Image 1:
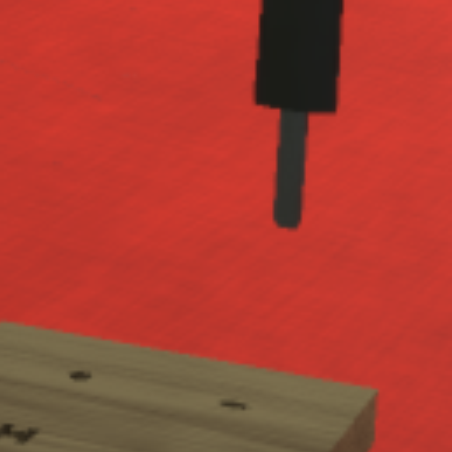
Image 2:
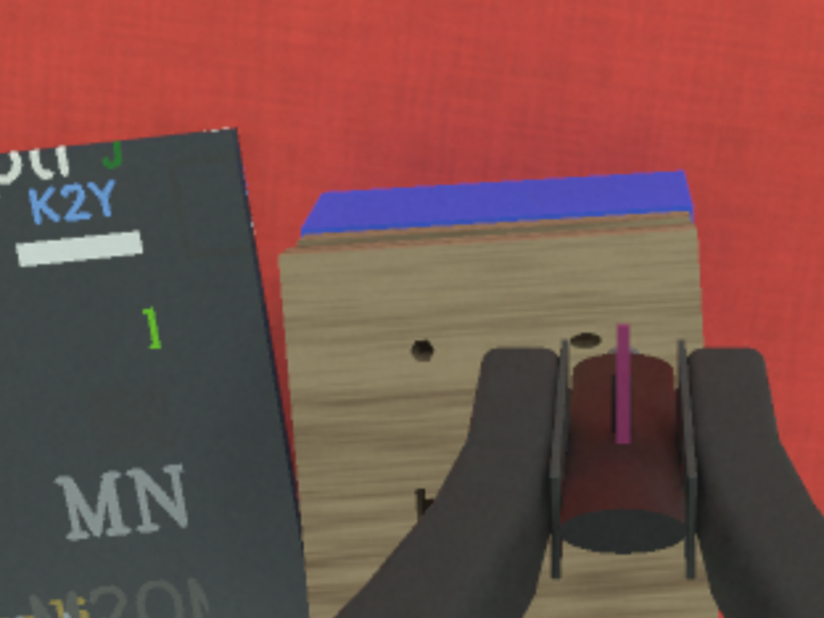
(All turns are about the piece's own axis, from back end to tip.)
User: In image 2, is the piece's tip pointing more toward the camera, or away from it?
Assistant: Away

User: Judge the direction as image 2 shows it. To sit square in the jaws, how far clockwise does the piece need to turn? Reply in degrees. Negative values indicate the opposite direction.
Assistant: 0.0

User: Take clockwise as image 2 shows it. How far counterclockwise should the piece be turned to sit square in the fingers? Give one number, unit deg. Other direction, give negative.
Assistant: 0.0
